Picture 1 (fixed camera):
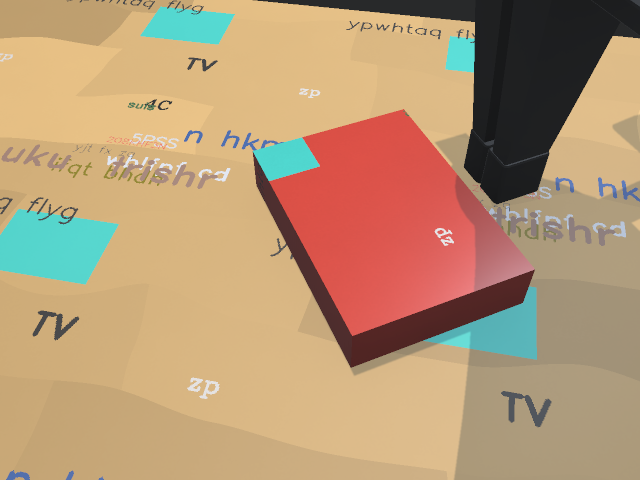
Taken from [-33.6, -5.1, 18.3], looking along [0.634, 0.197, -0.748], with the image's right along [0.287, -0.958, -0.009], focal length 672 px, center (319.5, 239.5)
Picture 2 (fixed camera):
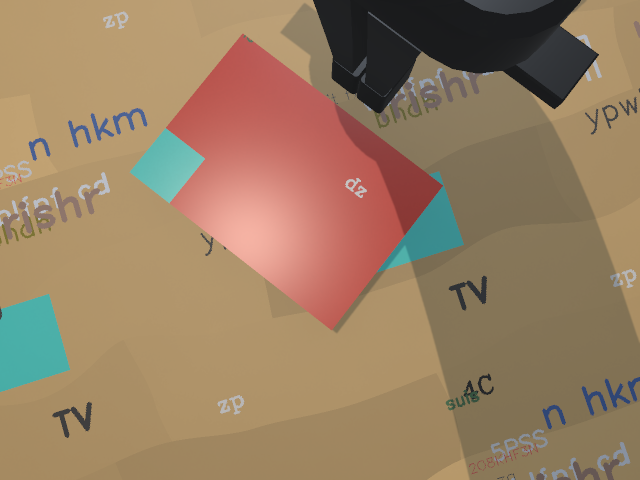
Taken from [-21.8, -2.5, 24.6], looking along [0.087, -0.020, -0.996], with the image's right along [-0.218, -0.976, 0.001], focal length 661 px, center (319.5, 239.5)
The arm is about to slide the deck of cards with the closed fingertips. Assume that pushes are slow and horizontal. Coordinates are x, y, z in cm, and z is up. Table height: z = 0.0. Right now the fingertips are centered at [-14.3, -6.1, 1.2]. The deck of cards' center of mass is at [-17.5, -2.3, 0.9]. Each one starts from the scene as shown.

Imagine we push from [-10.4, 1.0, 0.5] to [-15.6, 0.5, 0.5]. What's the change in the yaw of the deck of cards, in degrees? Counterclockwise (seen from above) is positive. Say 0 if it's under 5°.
10

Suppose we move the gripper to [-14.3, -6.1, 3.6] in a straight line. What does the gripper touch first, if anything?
Nothing

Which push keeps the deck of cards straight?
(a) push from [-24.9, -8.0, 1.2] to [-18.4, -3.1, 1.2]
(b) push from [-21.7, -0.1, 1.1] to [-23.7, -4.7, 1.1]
(a)

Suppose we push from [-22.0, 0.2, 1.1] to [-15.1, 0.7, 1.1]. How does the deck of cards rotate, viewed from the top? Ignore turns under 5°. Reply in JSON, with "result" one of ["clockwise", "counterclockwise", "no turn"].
{"result": "clockwise"}

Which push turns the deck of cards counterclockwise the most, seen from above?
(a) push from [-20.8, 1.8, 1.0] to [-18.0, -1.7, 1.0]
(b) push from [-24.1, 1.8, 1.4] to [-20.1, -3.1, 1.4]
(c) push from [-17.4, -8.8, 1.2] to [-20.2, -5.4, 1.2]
(b)

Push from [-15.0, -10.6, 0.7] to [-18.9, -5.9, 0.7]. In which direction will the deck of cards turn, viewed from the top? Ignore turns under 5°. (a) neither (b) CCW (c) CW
c

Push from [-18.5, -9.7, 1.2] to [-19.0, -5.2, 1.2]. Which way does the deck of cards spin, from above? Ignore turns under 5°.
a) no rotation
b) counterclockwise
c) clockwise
c

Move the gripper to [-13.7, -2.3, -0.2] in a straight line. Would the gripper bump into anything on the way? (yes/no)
yes

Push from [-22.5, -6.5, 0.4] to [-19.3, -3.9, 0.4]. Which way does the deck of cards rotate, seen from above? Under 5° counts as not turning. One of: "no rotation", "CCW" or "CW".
no rotation

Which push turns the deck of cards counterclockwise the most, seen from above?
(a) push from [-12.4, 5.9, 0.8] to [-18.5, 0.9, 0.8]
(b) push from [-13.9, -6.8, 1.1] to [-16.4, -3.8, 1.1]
(a)

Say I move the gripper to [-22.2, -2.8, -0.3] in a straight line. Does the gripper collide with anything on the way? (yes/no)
yes

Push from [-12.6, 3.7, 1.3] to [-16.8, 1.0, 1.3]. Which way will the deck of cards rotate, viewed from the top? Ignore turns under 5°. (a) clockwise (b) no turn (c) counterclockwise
c

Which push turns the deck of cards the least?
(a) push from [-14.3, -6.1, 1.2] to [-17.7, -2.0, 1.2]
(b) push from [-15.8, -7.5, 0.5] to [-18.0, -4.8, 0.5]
(a)
